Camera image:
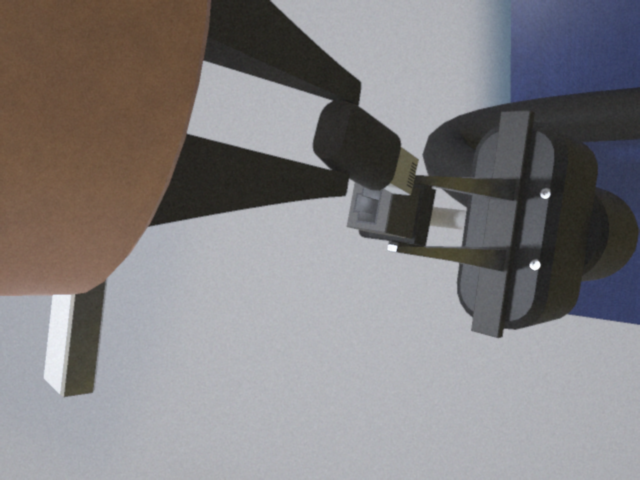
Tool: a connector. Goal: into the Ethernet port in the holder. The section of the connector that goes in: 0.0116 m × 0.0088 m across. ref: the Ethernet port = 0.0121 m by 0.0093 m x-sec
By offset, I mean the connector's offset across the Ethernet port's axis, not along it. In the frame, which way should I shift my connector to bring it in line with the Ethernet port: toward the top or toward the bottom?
bottom
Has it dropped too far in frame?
No
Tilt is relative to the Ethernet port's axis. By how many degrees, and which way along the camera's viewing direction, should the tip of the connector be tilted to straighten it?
2.2° toward the camera
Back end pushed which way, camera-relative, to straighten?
Away from the camera.
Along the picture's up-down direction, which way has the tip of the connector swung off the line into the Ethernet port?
Downward
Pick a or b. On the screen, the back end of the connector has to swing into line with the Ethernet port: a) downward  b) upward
a
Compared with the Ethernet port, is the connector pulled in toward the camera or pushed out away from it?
Pulled in
